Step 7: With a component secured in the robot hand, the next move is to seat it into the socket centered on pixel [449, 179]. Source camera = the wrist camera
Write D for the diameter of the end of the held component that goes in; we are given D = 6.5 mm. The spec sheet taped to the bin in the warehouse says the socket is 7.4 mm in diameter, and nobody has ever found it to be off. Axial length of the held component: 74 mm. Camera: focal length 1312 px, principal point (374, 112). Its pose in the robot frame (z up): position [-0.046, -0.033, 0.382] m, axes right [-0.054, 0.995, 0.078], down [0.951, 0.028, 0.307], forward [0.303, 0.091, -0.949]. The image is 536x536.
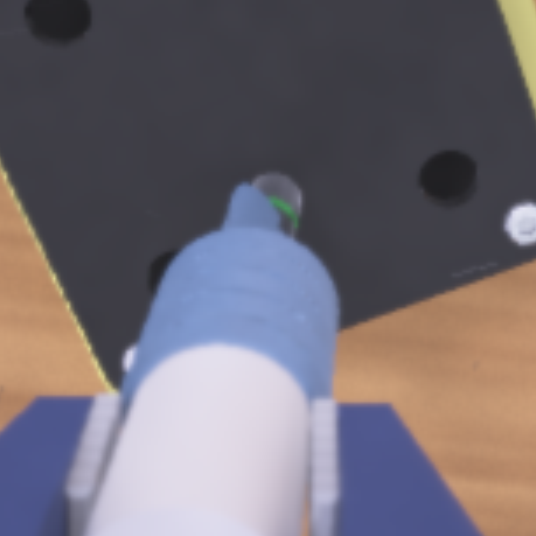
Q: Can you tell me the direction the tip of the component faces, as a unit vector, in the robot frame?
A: [0.01, 0.09, -1.00]
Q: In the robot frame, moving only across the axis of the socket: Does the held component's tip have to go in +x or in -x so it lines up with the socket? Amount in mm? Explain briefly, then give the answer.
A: Move right ≈ 21.0 mm, along [-0.22, 0.97, 0.00]
Move away from the camera ≈ 2.0 mm, along [0.97, 0.22, 0.00]
x: 21.0 × -0.22 + 2.0 × 0.97 = -2.7 mm
=> -x, 2.7 mm
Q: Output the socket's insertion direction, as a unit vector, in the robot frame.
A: [0.00, 0.00, -1.00]
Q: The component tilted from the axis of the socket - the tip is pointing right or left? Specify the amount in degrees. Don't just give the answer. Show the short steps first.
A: Tip at (273, 198)
50 mm back along its center line: (224, 416)
If it were straight, that would be at (277, 421)
The difference has a component of 50.8 px left
At about 12.13 px/mm, that's 50.8 / 12.13 = 4.2 mm
Its tail end leans asin(4.2 / 50) = 5° that way, so its tip points right
=> Right, 5°
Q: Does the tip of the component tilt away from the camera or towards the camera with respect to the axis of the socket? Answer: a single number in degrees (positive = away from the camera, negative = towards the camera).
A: +1
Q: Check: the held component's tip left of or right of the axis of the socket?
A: Left
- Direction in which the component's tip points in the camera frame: [0.01, -0.30, 0.95]
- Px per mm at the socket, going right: 8.3
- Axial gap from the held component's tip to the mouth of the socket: 0.4 mm
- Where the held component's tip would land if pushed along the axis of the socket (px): (273, 196)
